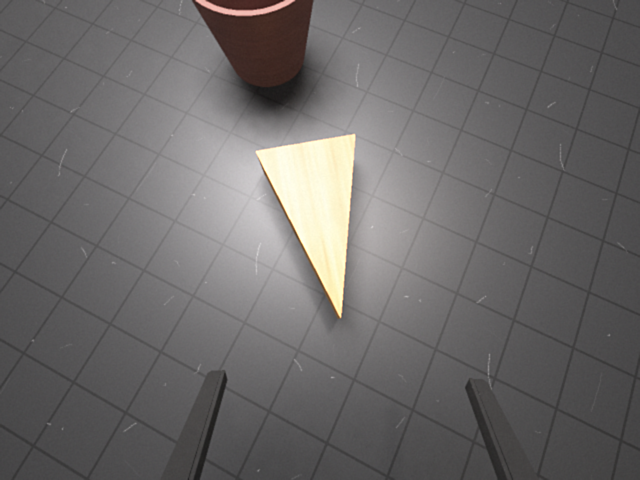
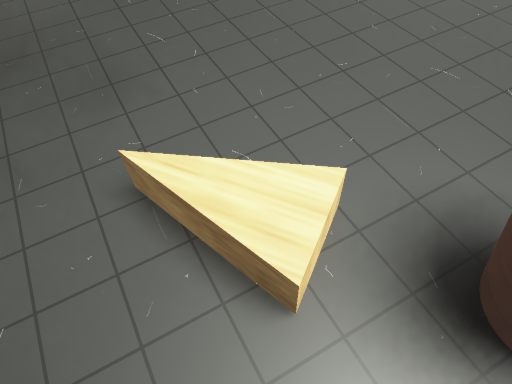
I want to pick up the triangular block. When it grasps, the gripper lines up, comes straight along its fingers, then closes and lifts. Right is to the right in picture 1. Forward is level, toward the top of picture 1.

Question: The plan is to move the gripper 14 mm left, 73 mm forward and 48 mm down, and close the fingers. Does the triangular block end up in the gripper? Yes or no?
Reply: No
